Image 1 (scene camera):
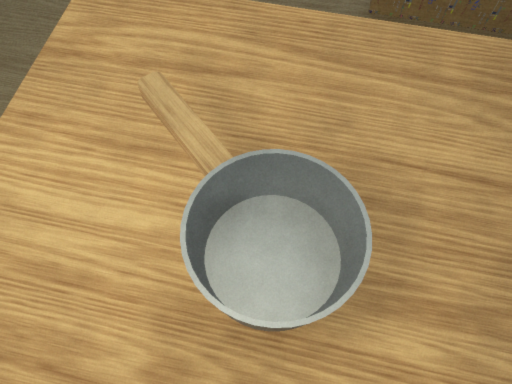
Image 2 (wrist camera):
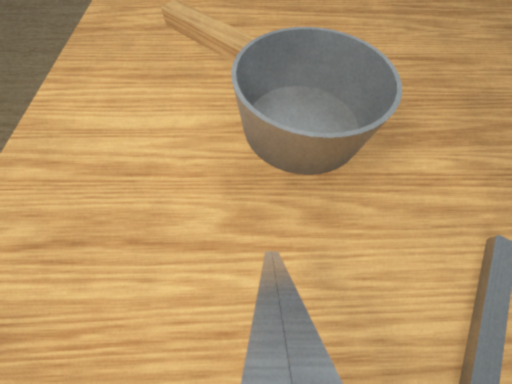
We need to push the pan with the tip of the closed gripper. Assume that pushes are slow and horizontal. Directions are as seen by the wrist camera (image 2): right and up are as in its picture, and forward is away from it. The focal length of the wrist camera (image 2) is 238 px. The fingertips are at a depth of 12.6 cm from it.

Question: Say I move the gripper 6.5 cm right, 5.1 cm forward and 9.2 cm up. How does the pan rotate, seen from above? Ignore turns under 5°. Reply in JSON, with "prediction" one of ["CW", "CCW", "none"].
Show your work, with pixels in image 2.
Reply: The push goes from [271, 255] to [353, 113].
In image 2, it goes mostly up.
The center of mass is at [299, 104]. Projected to the push's height, it's at [303, 84].
The push's line passes right of the center of mass.
Pushing up, right of the center of mass, turns it counterclockwise.
Answer: {"prediction": "CCW"}

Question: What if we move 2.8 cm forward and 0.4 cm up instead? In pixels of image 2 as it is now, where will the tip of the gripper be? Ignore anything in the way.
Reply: [268, 238]

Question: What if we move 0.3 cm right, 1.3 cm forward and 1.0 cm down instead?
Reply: [274, 265]

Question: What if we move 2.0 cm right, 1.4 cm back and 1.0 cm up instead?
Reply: [314, 241]
